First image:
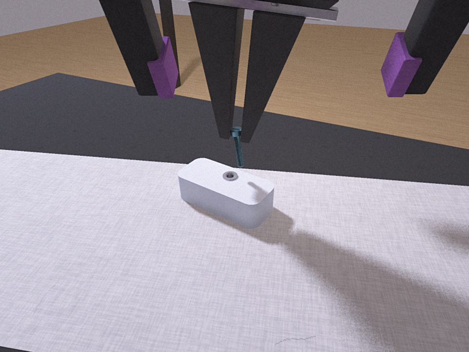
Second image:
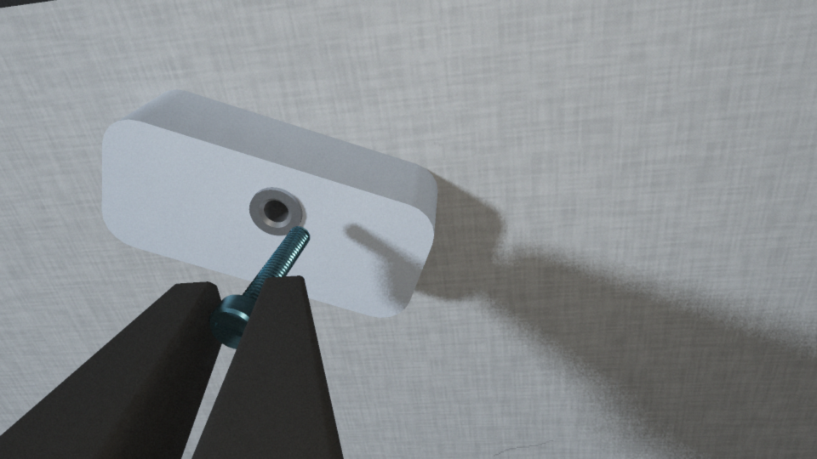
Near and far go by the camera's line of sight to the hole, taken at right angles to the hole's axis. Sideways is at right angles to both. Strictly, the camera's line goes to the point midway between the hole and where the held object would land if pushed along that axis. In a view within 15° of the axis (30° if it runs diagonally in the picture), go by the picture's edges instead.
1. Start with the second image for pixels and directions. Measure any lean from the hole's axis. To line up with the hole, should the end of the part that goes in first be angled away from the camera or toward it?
away
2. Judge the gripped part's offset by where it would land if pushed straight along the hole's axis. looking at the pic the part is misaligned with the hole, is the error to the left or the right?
to the right
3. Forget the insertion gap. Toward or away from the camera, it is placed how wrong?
Too much toward the camera
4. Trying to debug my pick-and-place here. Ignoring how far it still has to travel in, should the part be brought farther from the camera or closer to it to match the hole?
Farther
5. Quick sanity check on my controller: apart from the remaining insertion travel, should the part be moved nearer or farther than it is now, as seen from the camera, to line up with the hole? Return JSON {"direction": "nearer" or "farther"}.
{"direction": "farther"}
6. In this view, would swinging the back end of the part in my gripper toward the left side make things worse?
Yes
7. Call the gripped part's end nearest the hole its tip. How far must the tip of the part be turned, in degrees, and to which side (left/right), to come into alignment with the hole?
5 degrees, left
